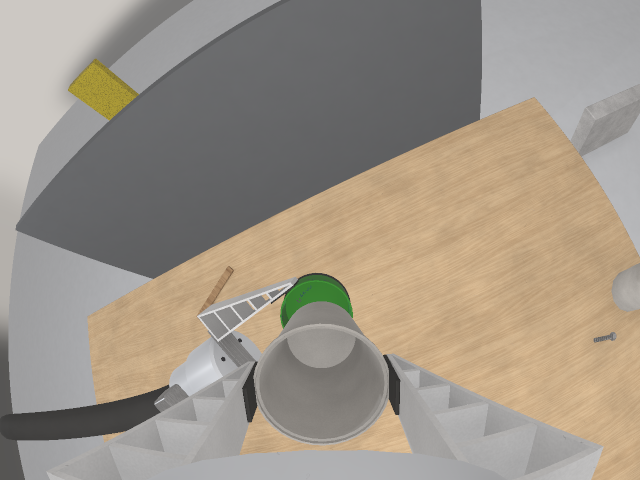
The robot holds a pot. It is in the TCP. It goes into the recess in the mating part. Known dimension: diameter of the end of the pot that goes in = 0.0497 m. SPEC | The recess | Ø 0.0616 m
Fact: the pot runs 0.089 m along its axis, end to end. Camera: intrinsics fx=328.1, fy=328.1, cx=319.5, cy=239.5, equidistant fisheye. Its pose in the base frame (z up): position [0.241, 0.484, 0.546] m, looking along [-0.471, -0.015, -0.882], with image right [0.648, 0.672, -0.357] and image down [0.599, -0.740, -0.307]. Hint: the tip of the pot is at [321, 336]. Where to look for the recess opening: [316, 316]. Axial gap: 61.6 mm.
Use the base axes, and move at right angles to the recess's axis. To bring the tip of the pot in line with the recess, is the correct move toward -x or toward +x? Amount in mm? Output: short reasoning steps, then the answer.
Move to the right ≈ -4.0 mm, along [0.65, 0.67, -0.36]
Move toward the bottom of the picture ≈ 1.4 mm, along [0.59, -0.74, -0.32]
x: -4.0 × 0.65 + 1.4 × 0.59 = -1.8 mm
=> 1.8 mm -x
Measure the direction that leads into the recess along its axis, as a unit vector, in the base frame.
[-0.48, 0.00, -0.88]
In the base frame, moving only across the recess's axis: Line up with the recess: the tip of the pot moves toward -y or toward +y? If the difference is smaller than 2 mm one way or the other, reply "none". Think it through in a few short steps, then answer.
Move to the right ≈ -4.0 mm, along [0.65, 0.67, -0.36]
Move toward the bottom of the picture ≈ 1.4 mm, along [0.59, -0.74, -0.32]
y: -4.0 × 0.67 + 1.4 × -0.74 = -3.7 mm
=> -y
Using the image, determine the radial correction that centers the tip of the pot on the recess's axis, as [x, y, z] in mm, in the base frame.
[-1.8, -3.7, 1.0]
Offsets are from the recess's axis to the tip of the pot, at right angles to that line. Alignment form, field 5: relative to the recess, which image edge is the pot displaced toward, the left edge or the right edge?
Right edge
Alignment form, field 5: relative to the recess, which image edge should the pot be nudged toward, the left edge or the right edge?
Left edge
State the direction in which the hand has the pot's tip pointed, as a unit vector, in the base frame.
[-0.46, -0.03, -0.89]
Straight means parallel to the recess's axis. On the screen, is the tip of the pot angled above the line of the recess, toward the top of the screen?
No
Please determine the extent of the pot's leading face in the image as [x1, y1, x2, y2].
[285, 301, 356, 368]
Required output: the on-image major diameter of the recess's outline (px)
70
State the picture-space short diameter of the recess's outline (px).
66
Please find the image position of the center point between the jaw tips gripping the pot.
[321, 375]
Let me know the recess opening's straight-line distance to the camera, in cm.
29.0 cm
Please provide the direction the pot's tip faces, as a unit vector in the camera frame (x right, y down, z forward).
[0.00, 0.02, 1.00]
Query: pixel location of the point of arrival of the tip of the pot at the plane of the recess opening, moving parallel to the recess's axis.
[321, 314]
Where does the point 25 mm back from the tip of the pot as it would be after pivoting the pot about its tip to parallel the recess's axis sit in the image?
[321, 348]
